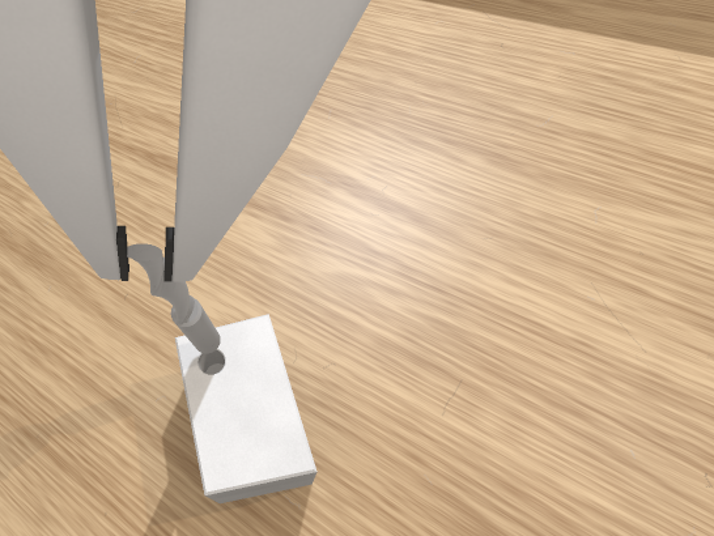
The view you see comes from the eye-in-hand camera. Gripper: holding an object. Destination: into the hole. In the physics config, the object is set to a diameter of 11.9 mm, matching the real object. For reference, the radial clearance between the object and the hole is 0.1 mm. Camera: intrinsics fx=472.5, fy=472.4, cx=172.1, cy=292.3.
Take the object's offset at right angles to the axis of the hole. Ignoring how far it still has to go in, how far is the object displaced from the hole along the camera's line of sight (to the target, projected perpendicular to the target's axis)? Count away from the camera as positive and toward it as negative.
+6 mm

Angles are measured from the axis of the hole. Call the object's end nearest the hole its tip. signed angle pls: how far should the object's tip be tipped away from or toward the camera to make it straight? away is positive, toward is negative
-2°

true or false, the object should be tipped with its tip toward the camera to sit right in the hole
true

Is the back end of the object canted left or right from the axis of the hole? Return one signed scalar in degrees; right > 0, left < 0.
-5

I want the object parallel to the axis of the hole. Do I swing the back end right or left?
right

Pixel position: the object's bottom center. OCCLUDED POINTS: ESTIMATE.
(207, 341)

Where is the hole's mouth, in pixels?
(211, 361)

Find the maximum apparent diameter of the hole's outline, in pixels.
27

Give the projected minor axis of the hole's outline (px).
25

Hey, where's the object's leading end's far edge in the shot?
(203, 332)

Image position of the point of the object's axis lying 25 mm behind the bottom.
(194, 322)

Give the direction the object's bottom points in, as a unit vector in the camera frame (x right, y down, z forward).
[0.28, 0.38, 0.88]

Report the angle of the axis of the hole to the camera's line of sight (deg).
21

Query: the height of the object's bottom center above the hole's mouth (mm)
10

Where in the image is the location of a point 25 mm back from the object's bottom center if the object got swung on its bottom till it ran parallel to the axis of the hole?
(198, 318)

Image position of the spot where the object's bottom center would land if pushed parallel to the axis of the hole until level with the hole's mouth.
(210, 349)
